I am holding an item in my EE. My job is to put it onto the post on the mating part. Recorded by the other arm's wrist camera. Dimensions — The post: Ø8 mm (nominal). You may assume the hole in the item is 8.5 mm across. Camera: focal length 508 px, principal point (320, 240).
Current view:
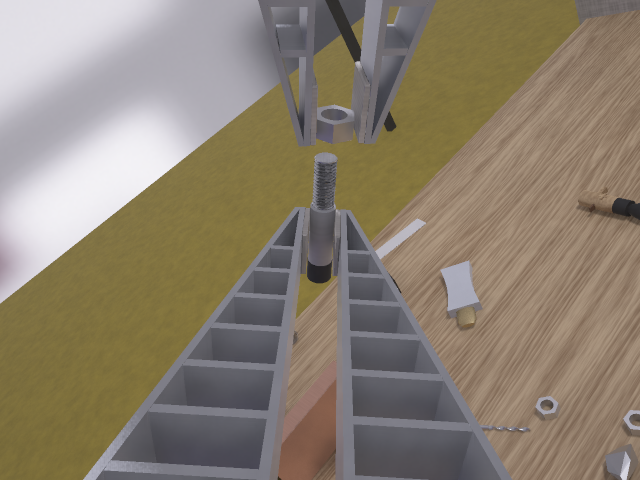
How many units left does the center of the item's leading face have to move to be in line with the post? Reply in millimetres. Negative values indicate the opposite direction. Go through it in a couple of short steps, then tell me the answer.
Leading end at (332, 133), post at (326, 157)
Gap along the axis ≈ 9.0 mm
Pushed straight on, it lands at (331, 158)
Its miss has a component of 5.1 px right
Scale that way ≈ 2.97 px/mm
Offset = 5.1 / 2.97 = 1.7 mm
=> +1.7

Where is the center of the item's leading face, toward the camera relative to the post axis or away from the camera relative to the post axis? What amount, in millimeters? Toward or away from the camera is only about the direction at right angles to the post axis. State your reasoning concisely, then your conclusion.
Leading end at (332, 133), post at (326, 157)
Gap along the axis ≈ 9.0 mm
Pushed straight on, it lands at (331, 158)
Its miss has a component of 1.2 px toward the camera
Scale that way ≈ 1.35 px/mm
Offset = 1.2 / 1.35 = 0.9 mm
=> Toward, 0.9 mm

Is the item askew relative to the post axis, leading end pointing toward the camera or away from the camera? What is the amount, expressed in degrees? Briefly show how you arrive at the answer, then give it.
Leading end at (332, 133)
10 mm back along its center line: (334, 104)
If it were straight, that would be at (334, 104)
The difference has a component of 0.6 px toward the camera
At about 1.17 px/mm, that's 0.6 / 1.17 = 0.5 mm
Its tail end leans asin(0.5 / 10) = 3° that way, so its leading end points away from the camera
=> Away, 3°
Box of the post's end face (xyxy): [314, 152, 337, 162]
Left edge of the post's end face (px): (314, 156)
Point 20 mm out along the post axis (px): (329, 99)
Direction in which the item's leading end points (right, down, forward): [-0.05, 0.78, 0.63]
